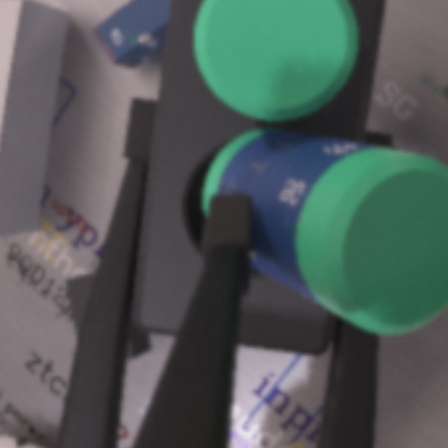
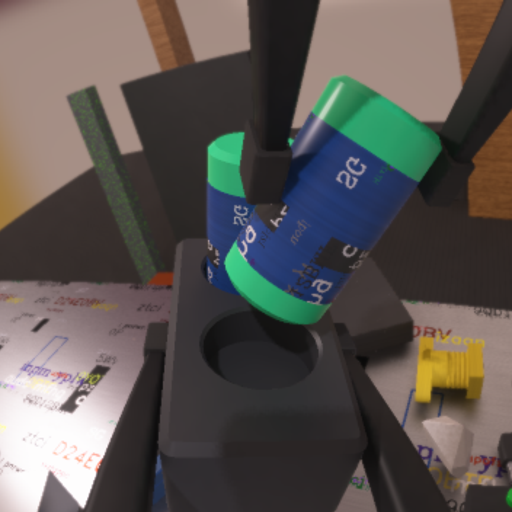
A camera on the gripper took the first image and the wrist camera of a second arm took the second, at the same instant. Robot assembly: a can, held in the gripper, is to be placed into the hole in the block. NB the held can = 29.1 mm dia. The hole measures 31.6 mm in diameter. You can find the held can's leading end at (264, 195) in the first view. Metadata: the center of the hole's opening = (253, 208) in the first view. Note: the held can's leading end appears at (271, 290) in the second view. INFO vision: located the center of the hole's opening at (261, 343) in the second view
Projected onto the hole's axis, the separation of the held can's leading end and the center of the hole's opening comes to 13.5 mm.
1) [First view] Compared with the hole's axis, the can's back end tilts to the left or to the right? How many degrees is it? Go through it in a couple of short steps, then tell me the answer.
Leading end at (264, 195)
50 mm back along its center line: (391, 241)
If it were straight, that would be at (256, 242)
The difference has a component of 136.3 px to the right
At about 6.31 px/mm, that's 136.3 / 6.31 = 21.6 mm
Its back end leans asin(21.6 / 50) = 26° that way, so its leading end points to the left
Final answer: right, 26°

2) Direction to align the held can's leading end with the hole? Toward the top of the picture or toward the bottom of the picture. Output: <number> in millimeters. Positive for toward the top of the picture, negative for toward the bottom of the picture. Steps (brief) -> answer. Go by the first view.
Leading end at (264, 195), hole at (253, 208)
Gap along the axis ≈ 13.5 mm
Pushed straight in, it lands at (265, 186)
Its miss has a component of 22.4 px toward the top of the picture
Scale that way ≈ 4.28 px/mm
Offset = 22.4 / 4.28 = 5.2 mm
Final answer: -5.2
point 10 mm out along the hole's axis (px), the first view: (252, 216)
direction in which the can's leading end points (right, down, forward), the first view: [-0.45, -0.19, 0.87]
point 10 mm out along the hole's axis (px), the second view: (264, 314)
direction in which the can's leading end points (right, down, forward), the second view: [-0.43, 0.69, 0.58]
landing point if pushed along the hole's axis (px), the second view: (266, 330)

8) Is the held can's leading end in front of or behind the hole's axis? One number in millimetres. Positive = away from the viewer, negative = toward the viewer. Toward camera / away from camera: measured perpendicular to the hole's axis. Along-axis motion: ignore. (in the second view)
5.8

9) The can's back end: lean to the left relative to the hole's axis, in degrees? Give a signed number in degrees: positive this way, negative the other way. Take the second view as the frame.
-25

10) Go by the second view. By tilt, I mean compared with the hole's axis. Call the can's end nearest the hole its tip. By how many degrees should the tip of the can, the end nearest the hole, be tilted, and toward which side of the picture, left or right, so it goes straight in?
25° to the right
